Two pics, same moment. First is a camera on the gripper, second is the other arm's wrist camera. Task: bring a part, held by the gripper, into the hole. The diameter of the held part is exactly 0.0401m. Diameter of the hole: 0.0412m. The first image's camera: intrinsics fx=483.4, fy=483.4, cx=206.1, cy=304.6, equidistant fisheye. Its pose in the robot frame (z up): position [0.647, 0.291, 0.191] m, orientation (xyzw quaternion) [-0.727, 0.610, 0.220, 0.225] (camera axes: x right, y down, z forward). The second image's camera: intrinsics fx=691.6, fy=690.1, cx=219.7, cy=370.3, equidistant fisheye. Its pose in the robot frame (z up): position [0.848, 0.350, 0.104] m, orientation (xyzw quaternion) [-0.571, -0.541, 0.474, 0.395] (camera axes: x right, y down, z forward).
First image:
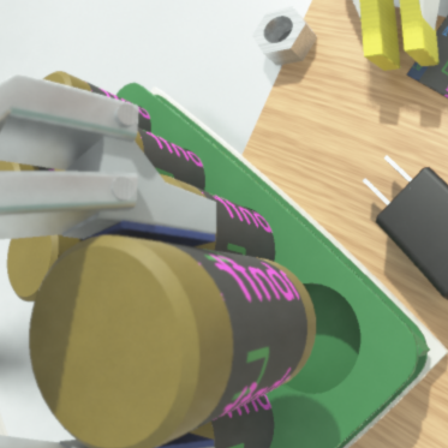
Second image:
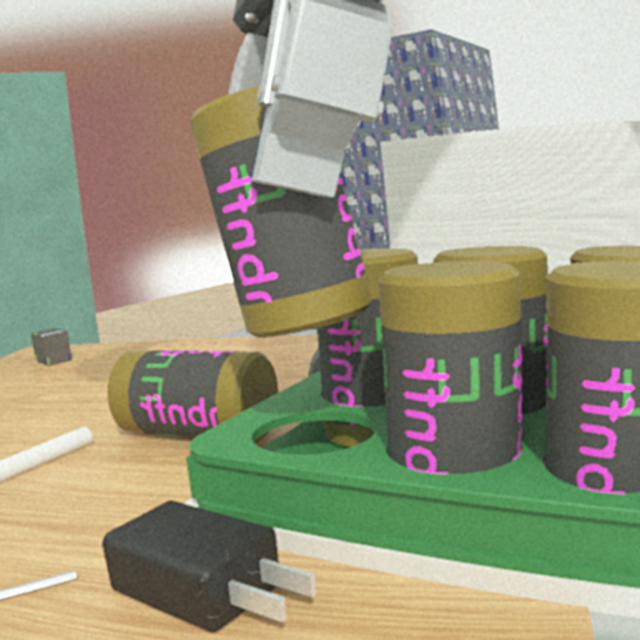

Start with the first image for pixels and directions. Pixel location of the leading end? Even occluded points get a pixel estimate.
(253, 324)
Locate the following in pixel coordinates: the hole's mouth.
(307, 338)
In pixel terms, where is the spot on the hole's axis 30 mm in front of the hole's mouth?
(268, 338)
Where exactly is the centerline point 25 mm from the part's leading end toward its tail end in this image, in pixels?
(215, 330)
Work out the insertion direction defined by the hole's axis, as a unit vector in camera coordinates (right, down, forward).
[0.60, 0.06, 0.80]
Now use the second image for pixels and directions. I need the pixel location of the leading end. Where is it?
(310, 321)
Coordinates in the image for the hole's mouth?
(313, 431)
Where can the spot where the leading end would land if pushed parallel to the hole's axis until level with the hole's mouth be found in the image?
(319, 435)
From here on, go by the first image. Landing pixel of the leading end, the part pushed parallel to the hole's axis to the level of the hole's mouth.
(305, 327)
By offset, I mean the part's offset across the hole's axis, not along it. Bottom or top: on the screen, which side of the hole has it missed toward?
top
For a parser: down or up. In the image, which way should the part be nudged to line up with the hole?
down
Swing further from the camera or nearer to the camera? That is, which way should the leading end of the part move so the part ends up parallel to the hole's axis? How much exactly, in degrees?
8 degrees nearer
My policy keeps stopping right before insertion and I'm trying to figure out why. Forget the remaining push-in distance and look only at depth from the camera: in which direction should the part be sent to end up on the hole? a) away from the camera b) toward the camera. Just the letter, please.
b
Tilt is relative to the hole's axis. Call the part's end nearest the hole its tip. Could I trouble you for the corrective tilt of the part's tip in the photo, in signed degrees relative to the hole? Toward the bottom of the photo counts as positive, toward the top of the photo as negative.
+5°
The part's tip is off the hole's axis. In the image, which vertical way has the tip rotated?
Up
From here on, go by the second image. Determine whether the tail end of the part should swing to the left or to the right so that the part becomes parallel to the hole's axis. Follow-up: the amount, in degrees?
9 degrees right
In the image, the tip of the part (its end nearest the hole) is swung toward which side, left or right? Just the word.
right
